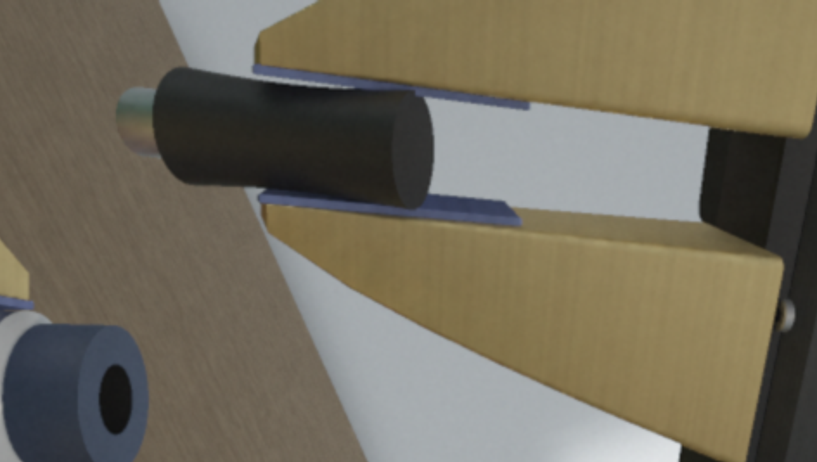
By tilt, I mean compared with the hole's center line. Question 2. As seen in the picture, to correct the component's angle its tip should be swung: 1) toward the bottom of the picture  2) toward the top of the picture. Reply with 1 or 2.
1
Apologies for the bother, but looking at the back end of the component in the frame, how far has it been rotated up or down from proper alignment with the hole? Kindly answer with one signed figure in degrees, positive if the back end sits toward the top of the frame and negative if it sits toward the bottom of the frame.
-4°
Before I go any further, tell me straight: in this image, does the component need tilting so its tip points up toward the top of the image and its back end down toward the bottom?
No
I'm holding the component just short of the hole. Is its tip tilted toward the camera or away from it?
Away from the camera.
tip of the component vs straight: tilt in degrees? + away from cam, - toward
+15°
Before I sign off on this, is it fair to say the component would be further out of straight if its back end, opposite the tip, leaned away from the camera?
No
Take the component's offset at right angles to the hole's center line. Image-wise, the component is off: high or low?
High
